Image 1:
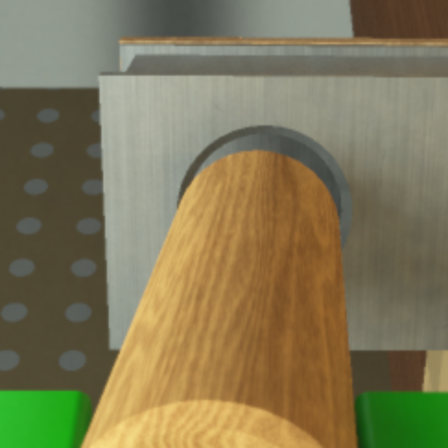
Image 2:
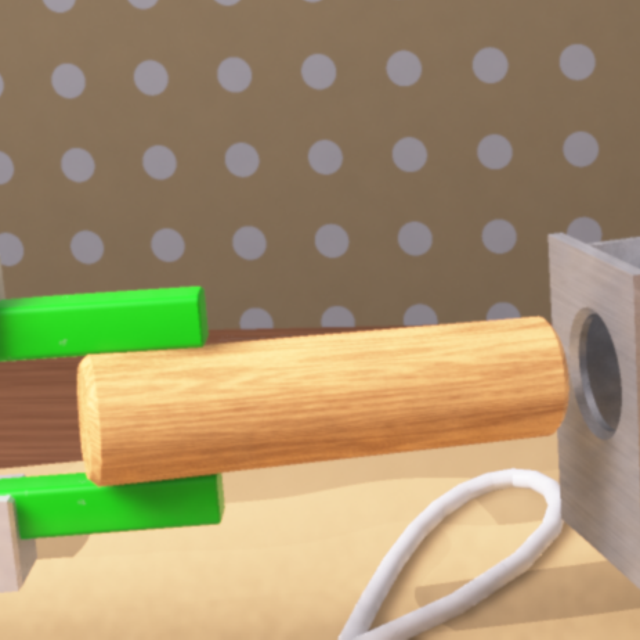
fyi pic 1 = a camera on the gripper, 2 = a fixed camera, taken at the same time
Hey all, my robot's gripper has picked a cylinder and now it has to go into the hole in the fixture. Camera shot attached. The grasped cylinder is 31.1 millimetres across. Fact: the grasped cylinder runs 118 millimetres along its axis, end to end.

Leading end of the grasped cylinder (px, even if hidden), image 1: (257,228)
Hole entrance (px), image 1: (264,213)
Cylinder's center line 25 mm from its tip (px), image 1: (251,268)
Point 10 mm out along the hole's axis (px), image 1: (265,226)
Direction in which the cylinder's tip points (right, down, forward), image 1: [0.04, -0.38, 0.92]
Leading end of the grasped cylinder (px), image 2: (549,375)
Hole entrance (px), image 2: (594,373)
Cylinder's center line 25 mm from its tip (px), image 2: (458,384)
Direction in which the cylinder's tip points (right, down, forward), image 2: [0.93, -0.07, 0.36]
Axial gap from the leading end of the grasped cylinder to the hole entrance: 12.9 mm
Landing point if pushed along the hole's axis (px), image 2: (594,368)
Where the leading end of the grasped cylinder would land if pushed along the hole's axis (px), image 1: (256,211)

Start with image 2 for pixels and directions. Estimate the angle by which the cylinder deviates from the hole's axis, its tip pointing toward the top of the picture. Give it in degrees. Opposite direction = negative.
-3

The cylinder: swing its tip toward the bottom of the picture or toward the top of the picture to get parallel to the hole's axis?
Up

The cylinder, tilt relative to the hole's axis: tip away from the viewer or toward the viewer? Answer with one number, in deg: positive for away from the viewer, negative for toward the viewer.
1

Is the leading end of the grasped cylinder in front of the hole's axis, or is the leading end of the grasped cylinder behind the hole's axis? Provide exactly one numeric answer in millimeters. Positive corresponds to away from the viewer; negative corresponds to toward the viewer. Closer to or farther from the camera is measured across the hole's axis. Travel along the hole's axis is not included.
-0.9

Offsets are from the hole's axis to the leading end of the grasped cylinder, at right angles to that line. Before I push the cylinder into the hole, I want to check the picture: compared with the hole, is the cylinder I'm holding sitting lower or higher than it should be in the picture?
higher

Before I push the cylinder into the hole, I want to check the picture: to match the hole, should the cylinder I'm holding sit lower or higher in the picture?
lower
